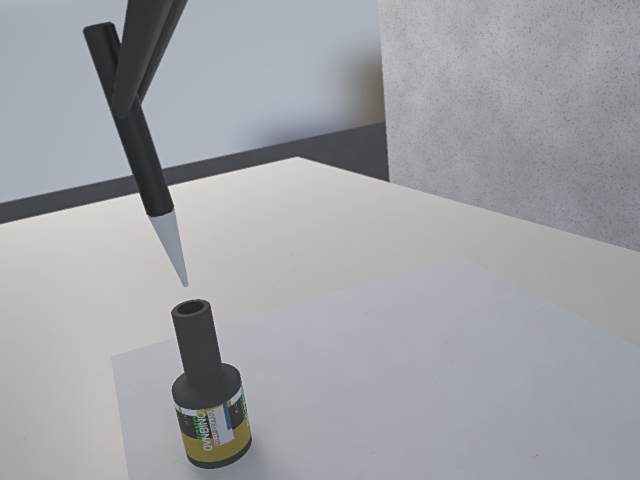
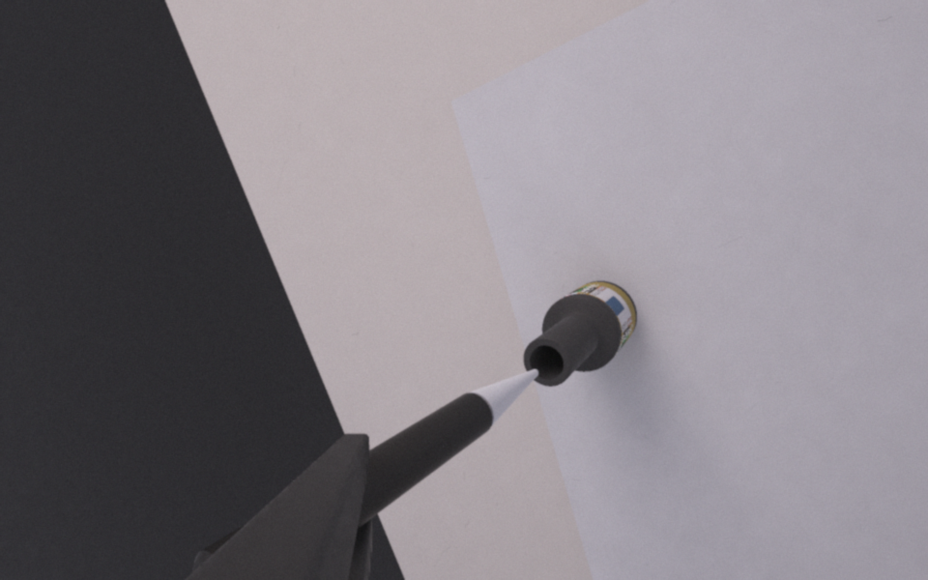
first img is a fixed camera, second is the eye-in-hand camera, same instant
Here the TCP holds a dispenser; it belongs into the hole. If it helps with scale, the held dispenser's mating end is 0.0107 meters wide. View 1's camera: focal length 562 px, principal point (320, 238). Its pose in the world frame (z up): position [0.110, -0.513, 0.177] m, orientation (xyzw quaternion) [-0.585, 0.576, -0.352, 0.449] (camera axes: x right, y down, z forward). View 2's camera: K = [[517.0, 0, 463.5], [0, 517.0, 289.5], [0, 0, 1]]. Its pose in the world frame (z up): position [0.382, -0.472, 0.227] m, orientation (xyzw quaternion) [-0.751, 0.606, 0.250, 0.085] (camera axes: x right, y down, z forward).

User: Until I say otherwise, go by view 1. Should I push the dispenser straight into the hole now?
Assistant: Not yet. Swing the dispenser's rear end 6° to the right, pivoting on its tip. Then push it straight in.

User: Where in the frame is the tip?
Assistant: (186, 286)

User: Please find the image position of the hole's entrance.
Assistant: (190, 307)

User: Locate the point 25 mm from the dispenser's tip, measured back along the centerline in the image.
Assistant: (167, 231)

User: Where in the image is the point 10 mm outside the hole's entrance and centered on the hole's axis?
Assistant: (186, 286)

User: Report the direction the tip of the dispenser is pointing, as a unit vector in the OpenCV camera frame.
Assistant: [0.21, 0.91, 0.36]

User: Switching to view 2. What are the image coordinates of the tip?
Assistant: (535, 372)

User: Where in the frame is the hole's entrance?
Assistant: (546, 362)

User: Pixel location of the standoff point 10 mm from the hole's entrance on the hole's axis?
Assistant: (535, 372)

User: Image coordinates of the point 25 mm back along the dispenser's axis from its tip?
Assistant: (493, 400)

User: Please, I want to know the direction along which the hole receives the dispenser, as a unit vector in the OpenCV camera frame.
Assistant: [0.48, -0.17, 0.86]

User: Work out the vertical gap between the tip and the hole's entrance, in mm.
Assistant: 10.3 mm

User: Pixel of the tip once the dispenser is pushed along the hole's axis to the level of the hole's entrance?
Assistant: (546, 362)

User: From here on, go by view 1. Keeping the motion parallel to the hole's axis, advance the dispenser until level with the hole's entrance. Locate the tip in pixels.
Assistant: (190, 307)

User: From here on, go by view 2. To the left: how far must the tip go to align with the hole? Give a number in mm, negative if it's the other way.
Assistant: 0.1
